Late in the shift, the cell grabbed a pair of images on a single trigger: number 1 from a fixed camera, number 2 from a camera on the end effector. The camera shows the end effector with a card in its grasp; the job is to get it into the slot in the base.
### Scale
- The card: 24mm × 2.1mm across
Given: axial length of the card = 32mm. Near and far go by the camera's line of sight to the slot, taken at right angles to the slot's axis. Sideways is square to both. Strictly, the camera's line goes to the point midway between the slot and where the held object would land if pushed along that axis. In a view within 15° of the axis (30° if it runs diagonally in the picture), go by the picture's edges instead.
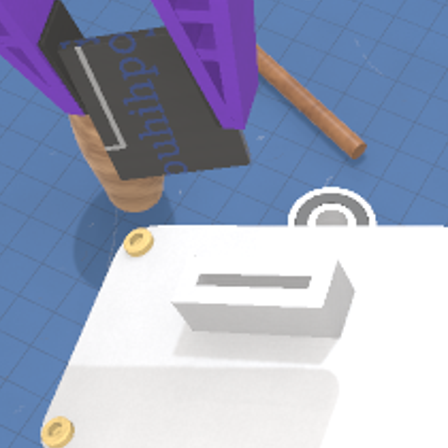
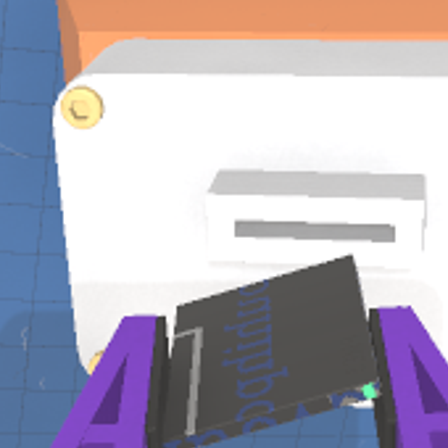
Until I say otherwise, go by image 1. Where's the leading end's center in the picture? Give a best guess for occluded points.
[185, 169]
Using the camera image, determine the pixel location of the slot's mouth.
[252, 280]
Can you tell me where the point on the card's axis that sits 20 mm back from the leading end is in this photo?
[152, 89]
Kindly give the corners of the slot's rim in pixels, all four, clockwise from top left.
[200, 273], [312, 276], [307, 289], [195, 285]
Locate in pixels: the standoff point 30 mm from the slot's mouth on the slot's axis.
[187, 181]
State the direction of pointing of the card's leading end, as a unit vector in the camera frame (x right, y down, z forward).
[0.21, 0.52, 0.83]
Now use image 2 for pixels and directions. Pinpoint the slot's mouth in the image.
[314, 231]
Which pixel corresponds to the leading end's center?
[266, 286]
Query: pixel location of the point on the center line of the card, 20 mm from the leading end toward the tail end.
[269, 362]
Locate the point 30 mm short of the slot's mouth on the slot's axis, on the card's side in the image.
[288, 325]
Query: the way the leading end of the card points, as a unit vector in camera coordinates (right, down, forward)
[-0.01, -0.38, 0.93]
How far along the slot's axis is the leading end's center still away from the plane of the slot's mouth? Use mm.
28.0 mm
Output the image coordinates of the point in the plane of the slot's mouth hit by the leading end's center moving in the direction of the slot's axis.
[294, 203]
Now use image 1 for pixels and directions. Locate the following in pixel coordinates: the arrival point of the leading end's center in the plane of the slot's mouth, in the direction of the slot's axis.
[246, 261]
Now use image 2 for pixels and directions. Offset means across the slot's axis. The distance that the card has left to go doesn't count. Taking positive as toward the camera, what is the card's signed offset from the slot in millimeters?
+3.5 mm
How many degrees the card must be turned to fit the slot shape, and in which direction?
16° clockwise
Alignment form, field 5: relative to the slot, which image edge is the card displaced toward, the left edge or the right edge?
Left edge
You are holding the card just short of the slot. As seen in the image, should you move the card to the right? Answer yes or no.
Yes
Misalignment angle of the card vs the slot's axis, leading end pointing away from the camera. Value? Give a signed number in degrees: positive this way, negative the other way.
4
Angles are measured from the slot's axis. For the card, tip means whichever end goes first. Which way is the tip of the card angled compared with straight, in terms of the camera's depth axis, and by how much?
Away from the camera, 4°
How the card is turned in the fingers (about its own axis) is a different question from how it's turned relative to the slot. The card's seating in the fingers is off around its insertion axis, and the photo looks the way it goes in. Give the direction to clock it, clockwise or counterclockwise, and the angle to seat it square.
clockwise, 16°
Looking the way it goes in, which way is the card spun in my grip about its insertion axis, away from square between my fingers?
Counterclockwise
